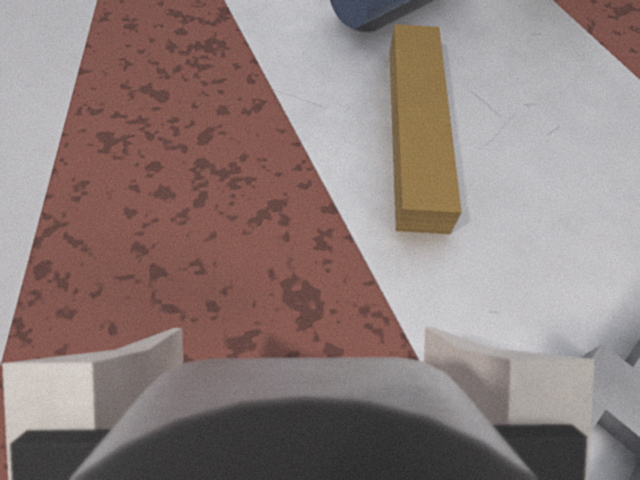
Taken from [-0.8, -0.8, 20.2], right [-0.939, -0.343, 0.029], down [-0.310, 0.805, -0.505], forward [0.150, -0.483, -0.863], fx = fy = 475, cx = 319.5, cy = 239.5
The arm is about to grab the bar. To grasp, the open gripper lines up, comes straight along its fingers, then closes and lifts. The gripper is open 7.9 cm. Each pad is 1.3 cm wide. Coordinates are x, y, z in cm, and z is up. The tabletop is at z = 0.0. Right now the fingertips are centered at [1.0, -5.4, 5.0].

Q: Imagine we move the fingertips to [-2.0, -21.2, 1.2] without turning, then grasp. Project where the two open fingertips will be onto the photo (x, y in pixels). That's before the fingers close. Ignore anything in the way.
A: [386, 122] and [528, 123]

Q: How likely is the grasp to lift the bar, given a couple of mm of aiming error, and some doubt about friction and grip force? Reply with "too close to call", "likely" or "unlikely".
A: likely

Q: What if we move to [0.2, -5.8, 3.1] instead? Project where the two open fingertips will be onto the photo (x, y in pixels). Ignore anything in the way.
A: [218, 359] and [434, 357]

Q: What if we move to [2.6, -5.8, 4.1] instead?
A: [154, 327] and [378, 326]

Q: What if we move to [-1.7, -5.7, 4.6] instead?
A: [264, 369] and [503, 368]

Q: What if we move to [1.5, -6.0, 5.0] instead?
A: [176, 322] and [412, 322]

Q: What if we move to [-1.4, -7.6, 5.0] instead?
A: [277, 311] and [506, 310]

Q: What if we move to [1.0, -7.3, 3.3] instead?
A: [215, 314] and [423, 313]

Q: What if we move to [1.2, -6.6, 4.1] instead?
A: [198, 322] and [420, 321]

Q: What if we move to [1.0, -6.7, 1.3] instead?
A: [218, 345] and [411, 344]
